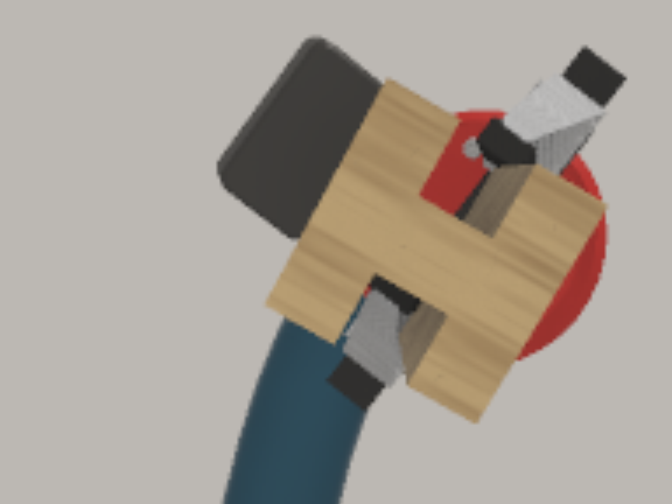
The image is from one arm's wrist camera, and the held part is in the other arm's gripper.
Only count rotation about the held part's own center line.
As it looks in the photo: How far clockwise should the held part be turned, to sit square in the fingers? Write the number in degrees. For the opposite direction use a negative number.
8
